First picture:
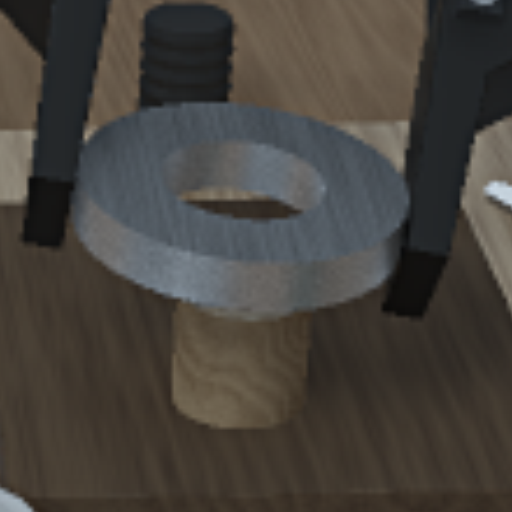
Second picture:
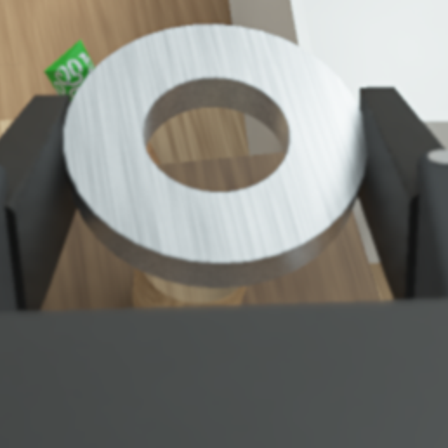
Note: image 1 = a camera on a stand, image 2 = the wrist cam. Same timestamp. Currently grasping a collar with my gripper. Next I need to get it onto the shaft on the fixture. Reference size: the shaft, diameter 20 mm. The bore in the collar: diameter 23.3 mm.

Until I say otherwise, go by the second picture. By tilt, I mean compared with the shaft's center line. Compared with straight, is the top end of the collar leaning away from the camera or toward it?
Away
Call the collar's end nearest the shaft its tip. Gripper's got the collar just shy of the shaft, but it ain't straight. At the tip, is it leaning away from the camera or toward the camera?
Toward
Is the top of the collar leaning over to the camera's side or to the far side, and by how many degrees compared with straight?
To the far side, 2.8 degrees.
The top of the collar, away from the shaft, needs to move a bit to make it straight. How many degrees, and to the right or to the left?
4.5° to the right
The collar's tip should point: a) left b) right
a
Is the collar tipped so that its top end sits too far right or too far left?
left
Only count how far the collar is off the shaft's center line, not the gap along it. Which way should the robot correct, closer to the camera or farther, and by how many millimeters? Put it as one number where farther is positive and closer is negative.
-9 mm
